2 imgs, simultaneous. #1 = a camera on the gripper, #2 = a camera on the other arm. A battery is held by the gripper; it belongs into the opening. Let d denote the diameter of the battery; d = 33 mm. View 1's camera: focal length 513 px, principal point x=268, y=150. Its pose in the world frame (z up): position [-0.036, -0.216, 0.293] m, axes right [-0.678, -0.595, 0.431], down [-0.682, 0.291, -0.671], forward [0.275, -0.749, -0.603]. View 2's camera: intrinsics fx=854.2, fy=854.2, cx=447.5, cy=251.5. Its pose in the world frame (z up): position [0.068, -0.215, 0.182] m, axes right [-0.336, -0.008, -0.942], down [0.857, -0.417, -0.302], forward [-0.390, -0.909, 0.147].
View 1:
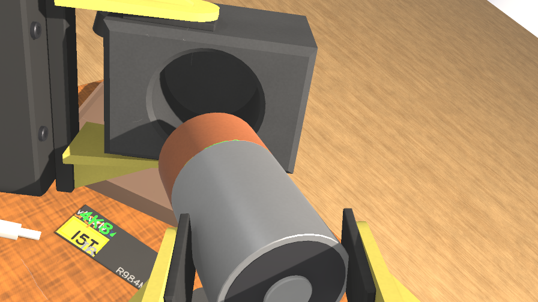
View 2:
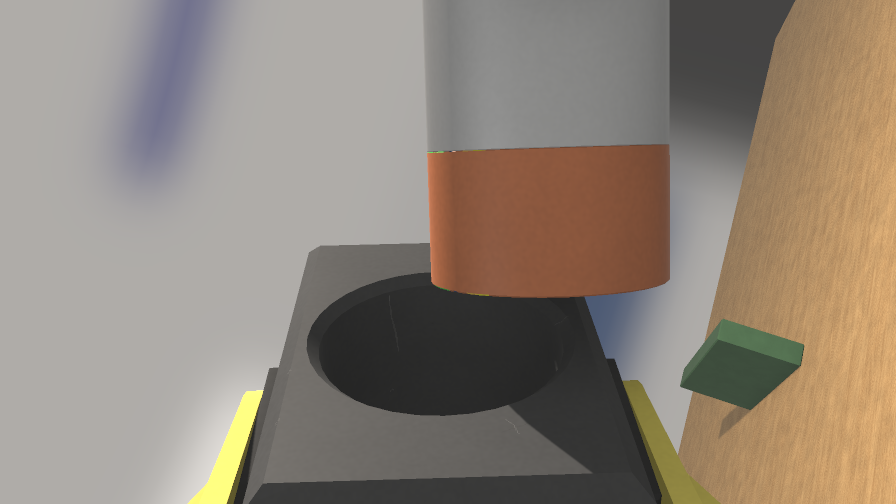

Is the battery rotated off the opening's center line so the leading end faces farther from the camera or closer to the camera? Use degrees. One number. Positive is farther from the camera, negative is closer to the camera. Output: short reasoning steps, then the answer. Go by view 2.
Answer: If it were straight, the battery would be seen about 62° from end-on
It's seen about 82° from end-on
Its rear end leans 82 - 62 = 20° farther from the camera, so its leading end points closer to the camera
So: -20
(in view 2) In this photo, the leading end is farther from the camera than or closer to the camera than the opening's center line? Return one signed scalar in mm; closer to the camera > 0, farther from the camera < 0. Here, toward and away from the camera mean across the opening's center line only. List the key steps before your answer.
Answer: View 2: leading end at x=548, y=280, opening at x=440, y=333
View 1: leading end at x=210, y=159, opening at x=206, y=105
Let g be the gap along the axis, d the offset away from view 2's camera, and s the offset to the right in view 2
s ≈ 15.0 mm
In view 2 it looks 7.2 mm out along the axis: 0.85 g + 0.53 d - 0.04 s = 7.2
In view 1 it looks 4.4 mm across the axis (right is positive): 1.0 d = 4.4
Solving: g = 6.4 mm, d = 4.4 mm
So: -4.4
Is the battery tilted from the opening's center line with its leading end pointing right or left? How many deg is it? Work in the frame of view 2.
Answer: Right, 2 degrees
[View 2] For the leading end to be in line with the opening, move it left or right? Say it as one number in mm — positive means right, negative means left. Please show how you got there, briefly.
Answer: Leading end at x=548, y=280, opening at x=440, y=333
Gap along the axis ≈ 6.4 mm
Pushed straight in, it lands at x=547, y=319
Its miss has a component of 106.1 px right
Scale that way ≈ 7.06 px/mm
Offset = 106.1 / 7.06 = 15.0 mm
So: -15.0
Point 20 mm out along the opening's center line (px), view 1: x=200, y=134
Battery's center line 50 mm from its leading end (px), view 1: x=268, y=262
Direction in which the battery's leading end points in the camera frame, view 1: [-0.37, -0.48, 0.79]
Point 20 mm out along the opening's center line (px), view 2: x=438, y=202
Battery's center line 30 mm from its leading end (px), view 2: x=544, y=62
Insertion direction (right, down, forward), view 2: [0.01, 0.90, 0.44]
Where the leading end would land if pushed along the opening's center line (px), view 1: x=211, y=149
